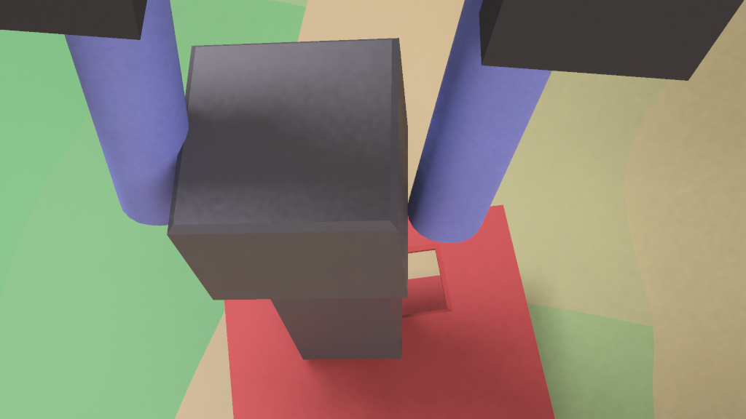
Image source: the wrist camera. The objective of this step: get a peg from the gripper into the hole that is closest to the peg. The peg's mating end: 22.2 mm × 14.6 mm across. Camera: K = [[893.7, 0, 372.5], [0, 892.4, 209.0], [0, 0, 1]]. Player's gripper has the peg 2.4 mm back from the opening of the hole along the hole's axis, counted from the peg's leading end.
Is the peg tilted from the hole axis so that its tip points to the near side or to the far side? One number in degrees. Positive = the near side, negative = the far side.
-1
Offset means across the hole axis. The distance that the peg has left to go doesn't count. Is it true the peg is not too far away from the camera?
Yes
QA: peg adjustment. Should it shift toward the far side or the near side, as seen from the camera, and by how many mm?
Far side, 13 mm
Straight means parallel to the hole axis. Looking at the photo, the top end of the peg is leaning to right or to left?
left
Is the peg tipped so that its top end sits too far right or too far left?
left
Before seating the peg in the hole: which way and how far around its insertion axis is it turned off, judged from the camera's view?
clockwise 10°
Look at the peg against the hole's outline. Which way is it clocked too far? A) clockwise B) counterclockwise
A
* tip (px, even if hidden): (353, 329)
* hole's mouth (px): (393, 283)
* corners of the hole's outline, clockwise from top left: (340, 259), (435, 247), (447, 307), (348, 321)
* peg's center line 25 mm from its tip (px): (340, 290)
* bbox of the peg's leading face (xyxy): [309, 303, 397, 355]
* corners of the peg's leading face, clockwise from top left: (312, 305), (397, 303), (396, 355), (309, 355)
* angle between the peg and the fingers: 11°
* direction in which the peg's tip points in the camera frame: [0.09, 0.44, 0.89]
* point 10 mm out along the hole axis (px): (394, 266)
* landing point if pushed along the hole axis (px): (353, 333)
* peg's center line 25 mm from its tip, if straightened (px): (353, 288)
